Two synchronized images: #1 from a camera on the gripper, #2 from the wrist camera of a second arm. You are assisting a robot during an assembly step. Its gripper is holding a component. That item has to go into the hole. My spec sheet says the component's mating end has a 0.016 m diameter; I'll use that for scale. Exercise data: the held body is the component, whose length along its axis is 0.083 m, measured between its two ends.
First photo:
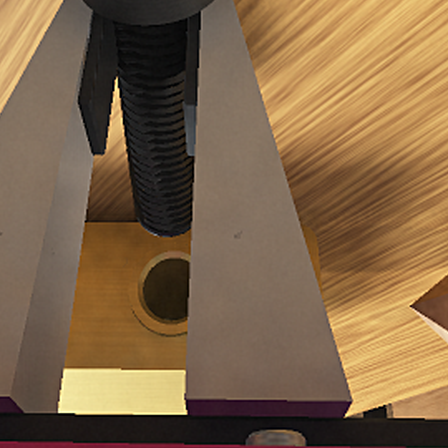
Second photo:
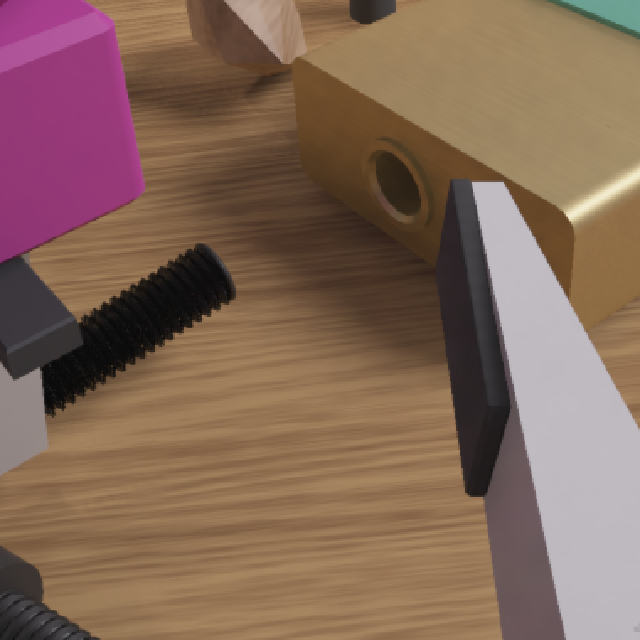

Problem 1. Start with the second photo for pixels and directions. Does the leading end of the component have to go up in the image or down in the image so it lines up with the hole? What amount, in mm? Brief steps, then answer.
Tip at (217, 270), hole at (393, 186)
Gap along the axis ≈ 51.7 mm
Pushed straight in, it lands at (388, 179)
Its miss has a component of 8.7 px up in the image
Scale that way ≈ 4.01 px/mm
Offset = 8.7 / 4.01 = 2.2 mm
Final answer: Down, 2.2 mm
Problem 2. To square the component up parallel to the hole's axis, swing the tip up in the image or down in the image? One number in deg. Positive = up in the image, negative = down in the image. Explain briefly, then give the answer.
Tip at (217, 270)
30 mm back along its center line: (107, 340)
If it were straight, that would be at (104, 330)
The difference has a component of 10.1 px down in the image
At about 4.55 px/mm, that's 10.1 / 4.55 = 2.2 mm
Its tail end leans asin(2.2 / 30) = 4° that way, so its tip points up in the image
Final answer: -4
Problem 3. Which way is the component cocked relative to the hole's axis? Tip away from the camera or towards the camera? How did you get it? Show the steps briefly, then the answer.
If it were straight, the component would be seen about 69° from end-on
It's seen about 74° from end-on
Its tail end leans 74 - 69 = 5° away from the camera, so its tip points towards the camera
Final answer: Towards
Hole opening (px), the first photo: (172, 286)
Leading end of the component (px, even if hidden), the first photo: (169, 207)
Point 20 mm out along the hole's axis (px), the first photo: (168, 258)
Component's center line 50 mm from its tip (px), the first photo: (157, 54)
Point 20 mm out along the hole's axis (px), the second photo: (331, 220)
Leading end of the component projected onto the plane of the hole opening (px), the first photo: (179, 290)
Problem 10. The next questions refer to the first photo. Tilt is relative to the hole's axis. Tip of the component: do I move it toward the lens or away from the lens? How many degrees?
Away from the lens, 6°
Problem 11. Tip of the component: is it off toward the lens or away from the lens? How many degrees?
Toward the lens, 6°
